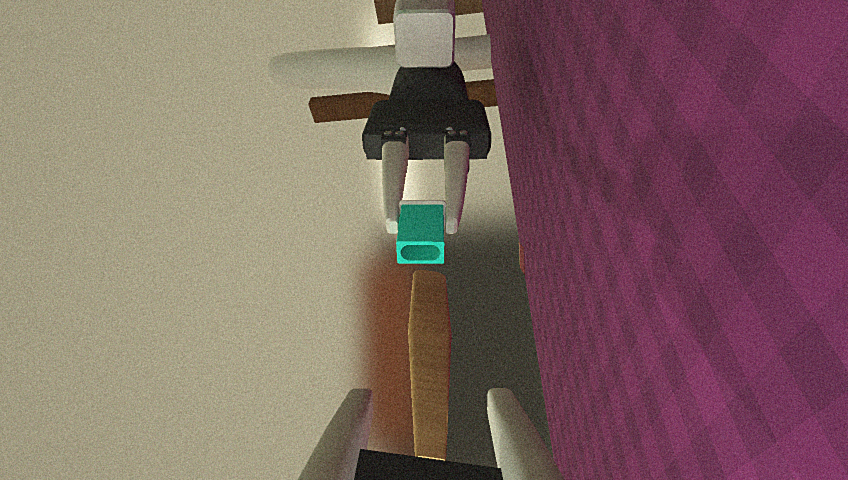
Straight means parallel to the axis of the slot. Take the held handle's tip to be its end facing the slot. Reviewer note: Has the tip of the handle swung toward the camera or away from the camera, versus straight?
The tip has swung 18.3° away from the camera.
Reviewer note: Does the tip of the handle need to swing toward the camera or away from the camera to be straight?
The tip needs to swing 18.3° toward the camera.
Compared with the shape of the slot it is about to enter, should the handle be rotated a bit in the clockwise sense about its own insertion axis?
No
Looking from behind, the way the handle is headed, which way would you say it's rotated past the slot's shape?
Clockwise.
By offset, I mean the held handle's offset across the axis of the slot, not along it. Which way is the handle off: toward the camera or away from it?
Toward the camera, 2.9 mm.
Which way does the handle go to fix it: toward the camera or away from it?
Away from the camera, 2.9 mm.
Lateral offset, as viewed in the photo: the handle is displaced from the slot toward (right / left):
Right
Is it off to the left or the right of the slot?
right
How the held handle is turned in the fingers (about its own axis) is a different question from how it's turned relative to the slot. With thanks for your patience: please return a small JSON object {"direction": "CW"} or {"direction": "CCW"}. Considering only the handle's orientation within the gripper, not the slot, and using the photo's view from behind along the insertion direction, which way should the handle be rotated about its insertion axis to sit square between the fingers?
{"direction": "CCW"}
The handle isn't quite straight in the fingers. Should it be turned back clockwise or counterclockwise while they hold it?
It should be turned back counterclockwise, 9.5 degrees.
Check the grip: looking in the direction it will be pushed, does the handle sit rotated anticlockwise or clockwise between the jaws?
It sits rotated clockwise between the jaws.
